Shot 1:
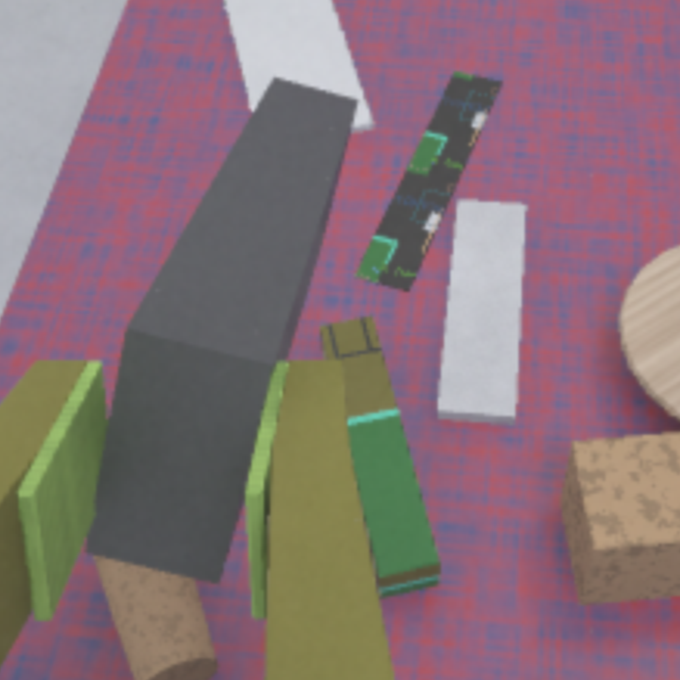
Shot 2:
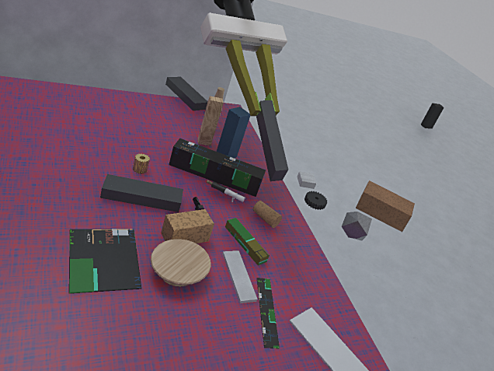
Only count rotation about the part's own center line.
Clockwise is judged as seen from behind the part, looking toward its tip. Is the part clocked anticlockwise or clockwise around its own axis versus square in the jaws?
Clockwise

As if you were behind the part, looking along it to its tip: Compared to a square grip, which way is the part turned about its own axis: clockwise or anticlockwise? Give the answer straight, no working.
Clockwise

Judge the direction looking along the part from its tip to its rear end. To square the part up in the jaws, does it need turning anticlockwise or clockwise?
Clockwise

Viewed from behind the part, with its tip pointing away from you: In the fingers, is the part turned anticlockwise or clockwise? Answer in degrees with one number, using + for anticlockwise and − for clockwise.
-15
